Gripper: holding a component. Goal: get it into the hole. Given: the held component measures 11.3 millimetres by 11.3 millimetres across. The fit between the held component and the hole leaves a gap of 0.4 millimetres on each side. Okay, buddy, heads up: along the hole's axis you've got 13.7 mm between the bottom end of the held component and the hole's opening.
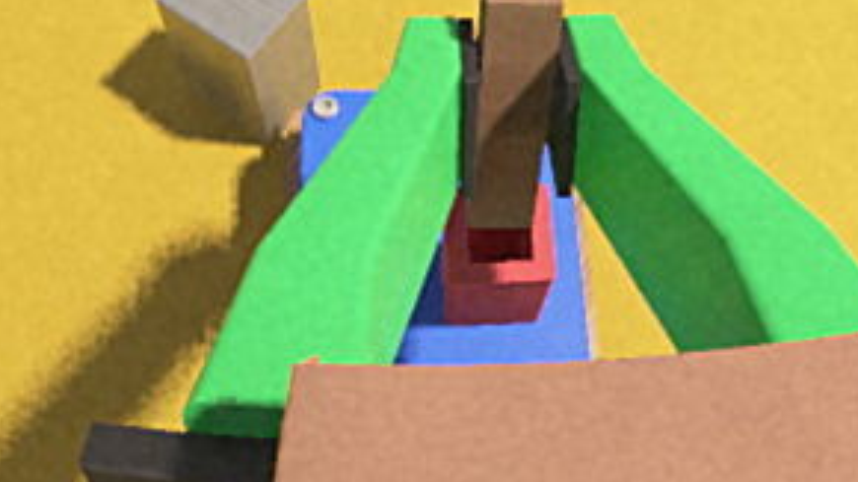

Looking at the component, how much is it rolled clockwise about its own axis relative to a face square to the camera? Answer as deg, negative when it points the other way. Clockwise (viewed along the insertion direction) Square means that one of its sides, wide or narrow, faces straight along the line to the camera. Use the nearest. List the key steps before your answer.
Across its bottom, its midline runs from [465, 205] to [529, 205]
Square to the camera, that would run from [465, 201] to [529, 208]
So it's rolled about 8° anticlockwise
Answer: -8

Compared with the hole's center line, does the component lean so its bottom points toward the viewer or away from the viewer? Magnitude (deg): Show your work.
If it were straight, the component would be seen about 22° from end-on
It's seen about 47° from end-on
Its back end leans 47 - 22 = 25° away from the viewer, so its bottom points toward the viewer
Answer: 25 degrees toward
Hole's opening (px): [499, 232]
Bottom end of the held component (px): [497, 205]
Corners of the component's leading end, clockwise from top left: [463, 183], [526, 184], [532, 227], [466, 227]
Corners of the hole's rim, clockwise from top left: [465, 204], [529, 202], [534, 261], [468, 264]
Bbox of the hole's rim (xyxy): [465, 202, 534, 264]
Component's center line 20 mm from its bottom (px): [507, 117]
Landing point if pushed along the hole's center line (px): [492, 232]
